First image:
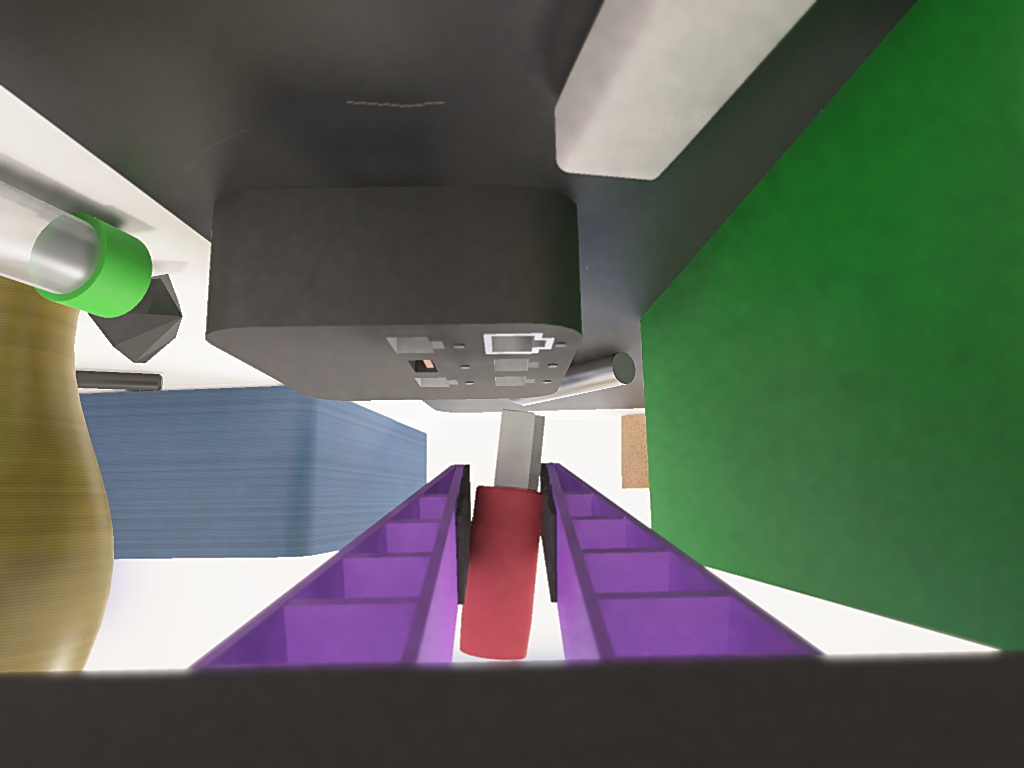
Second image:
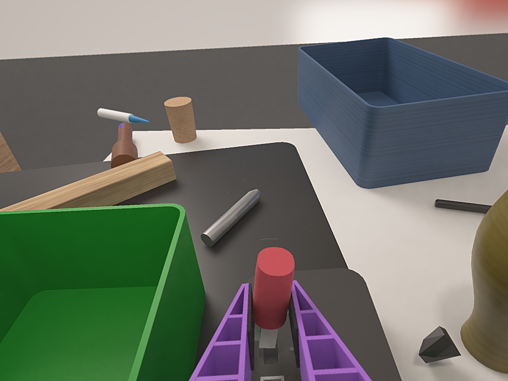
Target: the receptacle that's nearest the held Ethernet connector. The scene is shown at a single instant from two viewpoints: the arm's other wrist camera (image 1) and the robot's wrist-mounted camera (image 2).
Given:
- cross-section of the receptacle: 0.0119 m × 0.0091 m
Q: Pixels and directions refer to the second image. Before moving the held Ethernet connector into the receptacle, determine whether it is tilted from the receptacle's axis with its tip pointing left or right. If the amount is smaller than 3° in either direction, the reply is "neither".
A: Left
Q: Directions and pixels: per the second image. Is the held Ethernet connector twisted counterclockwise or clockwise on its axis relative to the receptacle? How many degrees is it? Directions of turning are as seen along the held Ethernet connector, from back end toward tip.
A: 0°
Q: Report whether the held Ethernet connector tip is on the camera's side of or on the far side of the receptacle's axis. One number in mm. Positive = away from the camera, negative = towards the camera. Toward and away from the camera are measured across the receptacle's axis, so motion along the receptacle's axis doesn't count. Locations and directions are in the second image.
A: +1.2
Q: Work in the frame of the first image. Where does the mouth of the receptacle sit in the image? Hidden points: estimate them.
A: [511, 365]
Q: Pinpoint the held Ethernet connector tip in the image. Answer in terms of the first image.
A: [518, 414]
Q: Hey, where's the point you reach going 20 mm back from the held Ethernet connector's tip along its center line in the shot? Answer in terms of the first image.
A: [507, 513]
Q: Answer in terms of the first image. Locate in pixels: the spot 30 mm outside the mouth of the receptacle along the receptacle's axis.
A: [513, 514]
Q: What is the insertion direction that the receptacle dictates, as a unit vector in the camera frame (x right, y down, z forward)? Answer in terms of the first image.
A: [-0.02, -0.98, 0.17]
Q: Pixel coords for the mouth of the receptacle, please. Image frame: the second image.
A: [270, 350]
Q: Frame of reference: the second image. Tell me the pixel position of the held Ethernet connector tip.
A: [266, 335]
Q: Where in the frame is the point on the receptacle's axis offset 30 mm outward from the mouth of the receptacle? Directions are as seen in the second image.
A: [267, 309]
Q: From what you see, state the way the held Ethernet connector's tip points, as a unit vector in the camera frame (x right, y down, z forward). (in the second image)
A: [-0.05, 0.82, 0.57]
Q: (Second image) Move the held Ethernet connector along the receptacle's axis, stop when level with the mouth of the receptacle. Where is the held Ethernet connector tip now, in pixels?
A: [267, 348]
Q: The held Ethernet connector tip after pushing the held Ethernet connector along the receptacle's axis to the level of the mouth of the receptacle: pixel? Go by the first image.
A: [517, 366]
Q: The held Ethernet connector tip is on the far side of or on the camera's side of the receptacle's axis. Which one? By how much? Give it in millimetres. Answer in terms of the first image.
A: 1.2 mm to the far side
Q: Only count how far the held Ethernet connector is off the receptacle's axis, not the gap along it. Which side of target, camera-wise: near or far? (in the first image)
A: Far.
